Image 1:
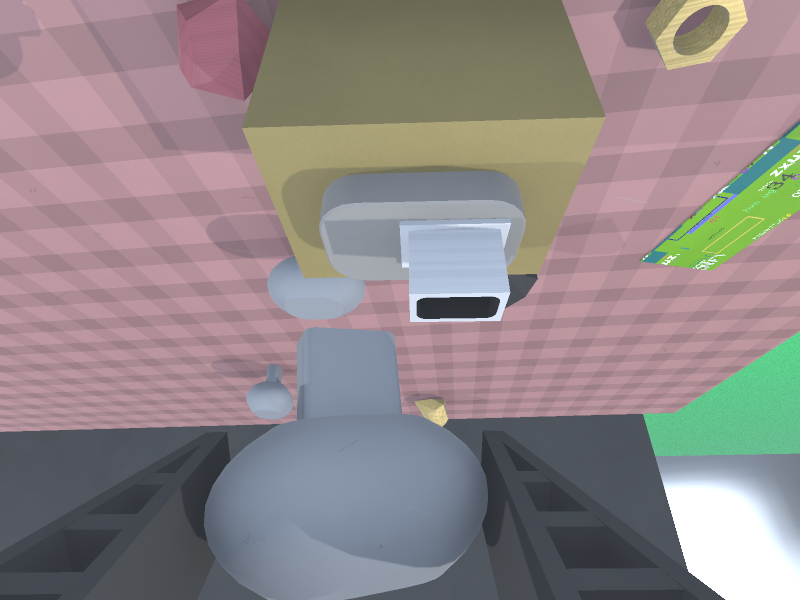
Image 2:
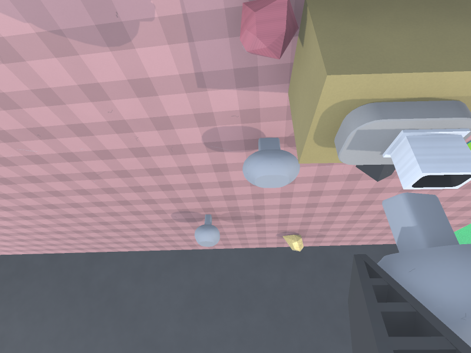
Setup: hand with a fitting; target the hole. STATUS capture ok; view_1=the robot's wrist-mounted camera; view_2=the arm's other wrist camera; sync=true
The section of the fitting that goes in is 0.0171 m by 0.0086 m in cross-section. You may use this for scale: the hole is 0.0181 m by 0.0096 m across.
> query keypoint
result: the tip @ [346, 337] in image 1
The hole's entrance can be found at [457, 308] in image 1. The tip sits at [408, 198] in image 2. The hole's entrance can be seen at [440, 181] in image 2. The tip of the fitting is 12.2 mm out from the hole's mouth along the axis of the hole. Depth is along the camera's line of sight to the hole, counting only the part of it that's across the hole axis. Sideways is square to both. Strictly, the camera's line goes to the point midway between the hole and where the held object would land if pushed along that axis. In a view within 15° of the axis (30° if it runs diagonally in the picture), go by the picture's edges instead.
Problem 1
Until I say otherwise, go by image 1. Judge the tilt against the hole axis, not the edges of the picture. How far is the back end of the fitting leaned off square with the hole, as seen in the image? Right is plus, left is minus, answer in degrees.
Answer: 6°

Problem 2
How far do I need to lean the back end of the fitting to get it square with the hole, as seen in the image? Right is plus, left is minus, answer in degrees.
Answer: -6°

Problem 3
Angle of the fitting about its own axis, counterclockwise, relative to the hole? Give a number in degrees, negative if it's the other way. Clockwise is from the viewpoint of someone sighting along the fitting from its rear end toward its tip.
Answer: -25

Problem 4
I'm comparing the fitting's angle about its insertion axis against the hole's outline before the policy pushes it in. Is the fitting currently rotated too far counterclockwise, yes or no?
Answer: No.

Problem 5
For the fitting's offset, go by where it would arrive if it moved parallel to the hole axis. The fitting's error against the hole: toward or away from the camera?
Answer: Toward

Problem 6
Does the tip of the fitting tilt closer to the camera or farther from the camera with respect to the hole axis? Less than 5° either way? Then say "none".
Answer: closer

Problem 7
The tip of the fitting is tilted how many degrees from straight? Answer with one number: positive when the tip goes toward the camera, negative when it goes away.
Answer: +6°

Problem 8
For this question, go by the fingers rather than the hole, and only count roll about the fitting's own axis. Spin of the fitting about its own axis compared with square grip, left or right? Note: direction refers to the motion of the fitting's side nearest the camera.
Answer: right
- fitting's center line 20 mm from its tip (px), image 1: [351, 450]
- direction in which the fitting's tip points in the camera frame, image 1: [-0.10, -0.91, 0.41]
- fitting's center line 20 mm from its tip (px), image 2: [435, 264]
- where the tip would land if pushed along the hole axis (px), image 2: [396, 165]
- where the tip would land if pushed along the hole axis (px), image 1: [350, 281]
